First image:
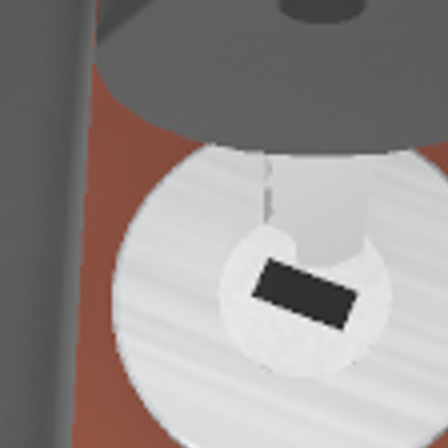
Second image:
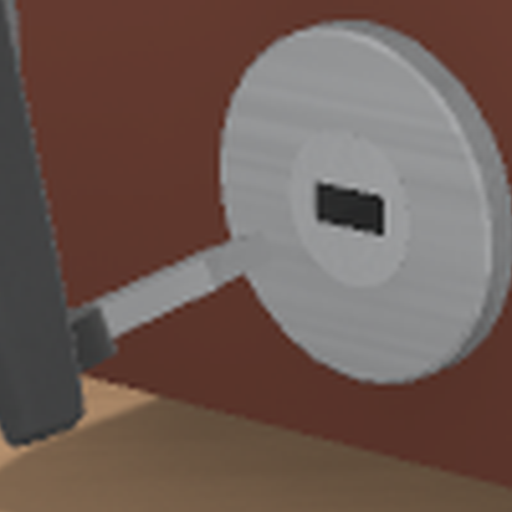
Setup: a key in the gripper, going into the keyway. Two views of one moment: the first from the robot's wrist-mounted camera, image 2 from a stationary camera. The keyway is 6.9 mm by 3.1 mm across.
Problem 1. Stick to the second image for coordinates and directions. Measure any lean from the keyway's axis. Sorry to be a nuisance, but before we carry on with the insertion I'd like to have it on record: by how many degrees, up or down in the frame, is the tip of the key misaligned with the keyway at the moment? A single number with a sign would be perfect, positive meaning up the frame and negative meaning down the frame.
+3°

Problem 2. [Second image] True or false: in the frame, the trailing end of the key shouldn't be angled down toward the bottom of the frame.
True

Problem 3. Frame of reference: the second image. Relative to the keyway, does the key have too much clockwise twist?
No.

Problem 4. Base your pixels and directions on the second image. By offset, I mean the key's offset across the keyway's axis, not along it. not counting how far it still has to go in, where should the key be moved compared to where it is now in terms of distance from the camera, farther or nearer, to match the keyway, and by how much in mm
nearer, 1 mm

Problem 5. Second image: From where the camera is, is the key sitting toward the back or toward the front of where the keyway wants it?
back

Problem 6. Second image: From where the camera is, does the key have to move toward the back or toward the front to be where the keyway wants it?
front
